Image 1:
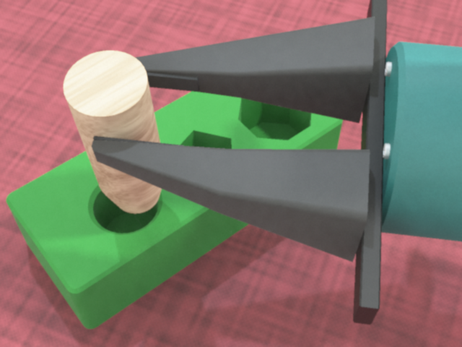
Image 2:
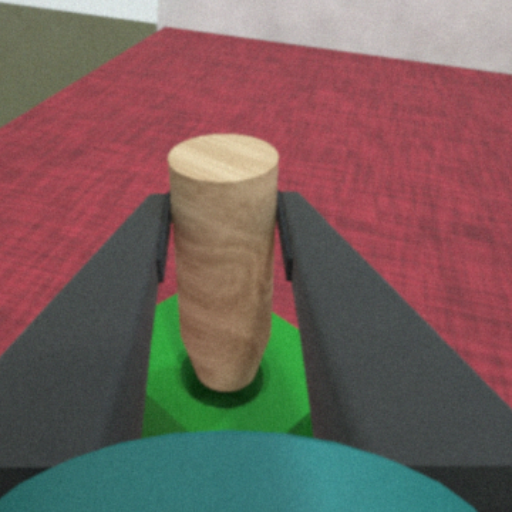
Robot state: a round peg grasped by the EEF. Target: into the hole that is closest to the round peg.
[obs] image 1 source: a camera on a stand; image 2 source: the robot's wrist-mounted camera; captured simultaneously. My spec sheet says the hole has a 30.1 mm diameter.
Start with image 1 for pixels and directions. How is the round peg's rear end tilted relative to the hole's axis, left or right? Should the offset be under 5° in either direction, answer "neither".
neither
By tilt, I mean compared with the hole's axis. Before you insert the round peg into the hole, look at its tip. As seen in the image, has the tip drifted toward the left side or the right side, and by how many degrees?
The right side, 2 degrees
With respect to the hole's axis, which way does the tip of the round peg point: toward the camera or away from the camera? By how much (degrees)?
away, 5°
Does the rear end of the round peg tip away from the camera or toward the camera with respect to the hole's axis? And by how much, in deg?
toward, 5°
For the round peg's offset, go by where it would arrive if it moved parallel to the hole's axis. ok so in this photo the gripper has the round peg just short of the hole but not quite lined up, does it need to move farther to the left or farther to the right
farther to the left
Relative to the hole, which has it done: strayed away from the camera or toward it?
toward
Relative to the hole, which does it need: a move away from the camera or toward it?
away
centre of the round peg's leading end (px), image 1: (137, 193)
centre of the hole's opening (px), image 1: (125, 202)
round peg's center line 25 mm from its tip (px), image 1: (128, 163)
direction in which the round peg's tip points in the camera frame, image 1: [0.02, 0.52, 0.86]
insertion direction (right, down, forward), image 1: [0.01, 0.59, 0.80]
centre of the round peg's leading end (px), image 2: (226, 367)
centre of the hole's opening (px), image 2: (222, 369)
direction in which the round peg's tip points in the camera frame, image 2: [0.03, 0.86, 0.52]
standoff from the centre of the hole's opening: 8.2 mm
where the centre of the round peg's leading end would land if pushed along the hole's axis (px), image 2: (224, 384)
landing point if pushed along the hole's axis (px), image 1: (139, 203)
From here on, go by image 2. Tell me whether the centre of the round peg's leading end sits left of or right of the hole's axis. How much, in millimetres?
right, 1.1 mm
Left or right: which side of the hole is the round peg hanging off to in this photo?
right
